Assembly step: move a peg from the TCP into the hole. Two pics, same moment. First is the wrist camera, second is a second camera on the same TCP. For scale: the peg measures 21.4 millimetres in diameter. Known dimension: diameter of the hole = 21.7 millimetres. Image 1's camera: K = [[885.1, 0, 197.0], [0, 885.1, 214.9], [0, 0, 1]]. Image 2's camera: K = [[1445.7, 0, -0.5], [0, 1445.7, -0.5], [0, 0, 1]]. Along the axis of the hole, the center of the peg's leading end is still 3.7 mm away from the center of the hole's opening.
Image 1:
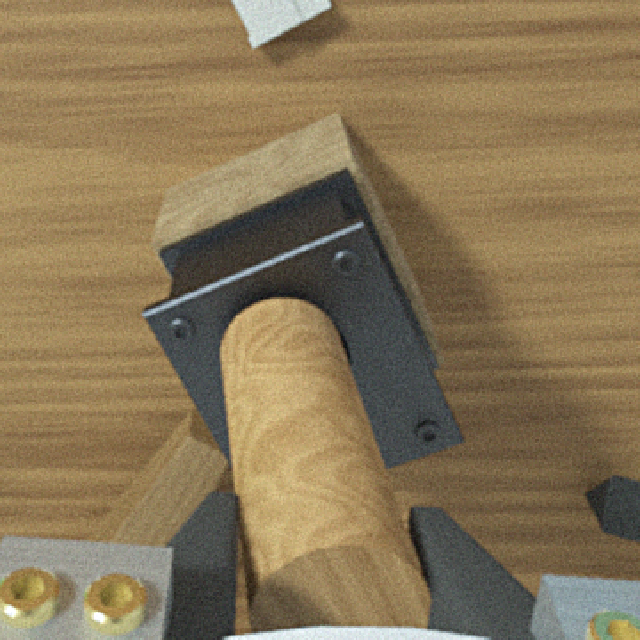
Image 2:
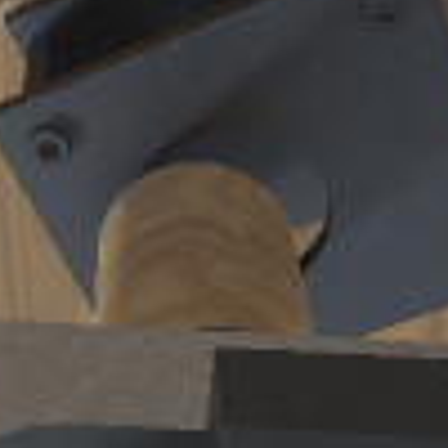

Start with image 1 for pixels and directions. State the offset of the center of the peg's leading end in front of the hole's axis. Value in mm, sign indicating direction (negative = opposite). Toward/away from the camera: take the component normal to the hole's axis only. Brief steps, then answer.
Image 1: tip at (280, 351), hole at (291, 361)
Image 2: tip at (195, 251), hole at (232, 217)
Let g be the gap along the axis, d the offset away from image 1's camera, and s the offset to the right in image 1
s ≈ -2.0 mm
In image 1 it looks -1.8 mm out along the axis: 0.52 g + 0.85 d + 0.01 s = -1.8
In image 2 it looks -4.4 mm across the axis (right is positive): 1.0 d + 0.07 s = -4.4
Solving: g = 3.5 mm, d = -4.3 mm
So: +4.3
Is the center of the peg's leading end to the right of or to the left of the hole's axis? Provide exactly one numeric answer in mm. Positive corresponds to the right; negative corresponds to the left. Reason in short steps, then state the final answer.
Tip at (280, 351), hole at (291, 361)
Gap along the axis ≈ 3.7 mm
Pushed straight in, it lands at (280, 341)
Its miss has a component of 10.8 px to the left
Scale that way ≈ 5.45 px/mm
Offset = 10.8 / 5.45 = 2.0 mm
So: -2.0
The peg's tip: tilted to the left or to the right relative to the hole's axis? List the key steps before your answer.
Tip at (280, 351)
50 mm back along its center line: (326, 554)
If it were straight, that would be at (287, 554)
The difference has a component of 39.5 px to the right
At about 7.91 px/mm, that's 39.5 / 7.91 = 5.0 mm
Its rear end leans asin(5.0 / 50) = 6° that way, so its tip points to the left
So: Left
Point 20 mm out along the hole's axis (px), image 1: (295, 425)
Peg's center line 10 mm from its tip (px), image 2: (199, 295)
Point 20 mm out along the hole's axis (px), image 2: (244, 323)
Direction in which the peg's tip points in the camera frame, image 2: [0.09, -0.30, 0.95]
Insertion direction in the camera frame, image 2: [0.09, -0.39, 0.92]
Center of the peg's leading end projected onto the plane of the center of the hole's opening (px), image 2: (194, 233)
